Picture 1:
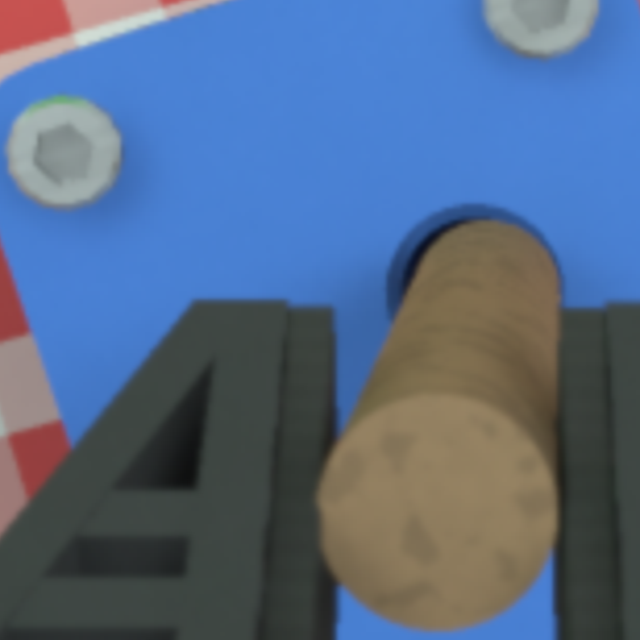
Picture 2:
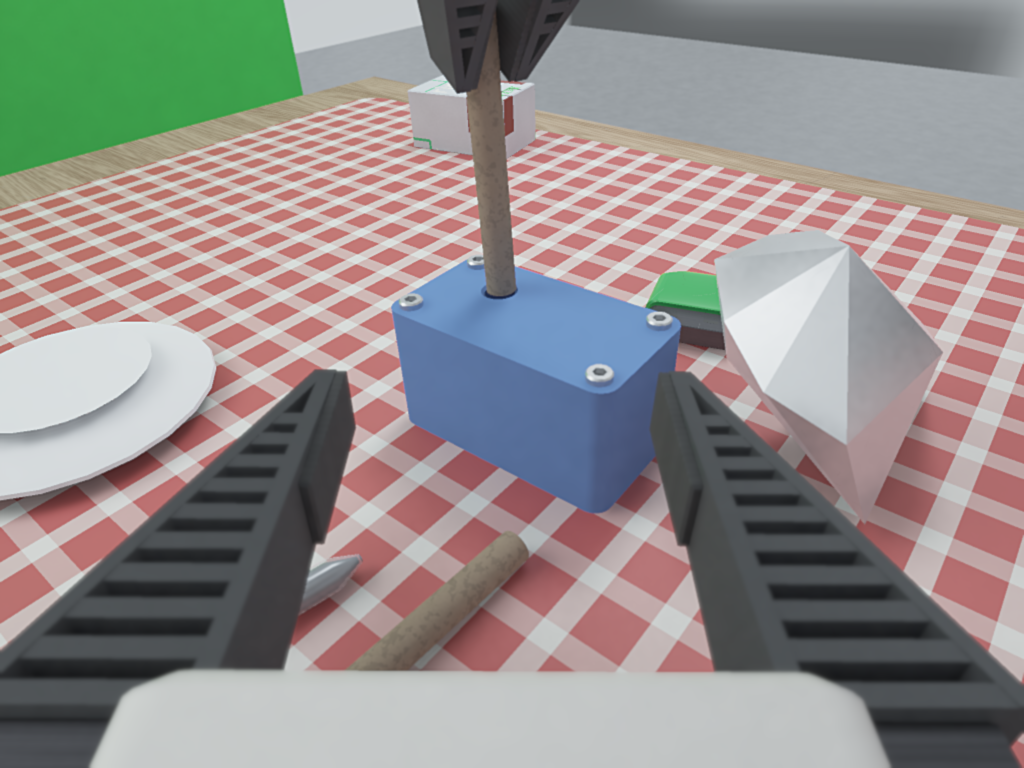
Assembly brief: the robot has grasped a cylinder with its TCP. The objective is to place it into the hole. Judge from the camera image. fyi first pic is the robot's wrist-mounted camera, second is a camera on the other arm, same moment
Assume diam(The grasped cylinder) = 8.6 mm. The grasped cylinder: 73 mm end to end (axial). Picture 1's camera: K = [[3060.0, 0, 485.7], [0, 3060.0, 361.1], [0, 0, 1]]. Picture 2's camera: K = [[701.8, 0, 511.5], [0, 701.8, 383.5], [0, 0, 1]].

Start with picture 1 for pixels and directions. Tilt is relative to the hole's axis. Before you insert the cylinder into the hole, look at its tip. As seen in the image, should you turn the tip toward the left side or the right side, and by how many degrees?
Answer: The left side, 1.6 degrees
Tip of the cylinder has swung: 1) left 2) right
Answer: 2
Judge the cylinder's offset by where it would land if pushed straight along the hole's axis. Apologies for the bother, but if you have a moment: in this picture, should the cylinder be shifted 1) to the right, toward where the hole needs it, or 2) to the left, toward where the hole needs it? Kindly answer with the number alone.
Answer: 2
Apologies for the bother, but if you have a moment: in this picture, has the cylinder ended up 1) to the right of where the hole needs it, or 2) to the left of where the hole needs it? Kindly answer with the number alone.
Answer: 1
